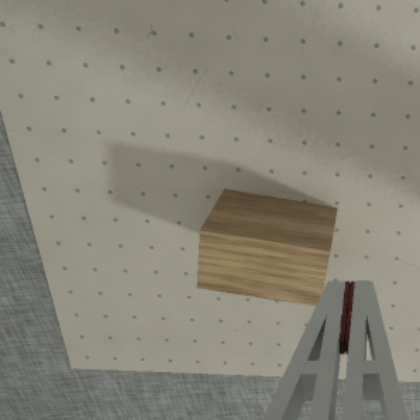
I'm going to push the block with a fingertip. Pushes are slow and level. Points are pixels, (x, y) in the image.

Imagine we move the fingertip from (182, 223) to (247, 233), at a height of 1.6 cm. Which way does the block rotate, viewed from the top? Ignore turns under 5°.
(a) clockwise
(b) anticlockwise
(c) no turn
c

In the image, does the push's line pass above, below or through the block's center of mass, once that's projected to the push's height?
Through it

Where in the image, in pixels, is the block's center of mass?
(270, 245)
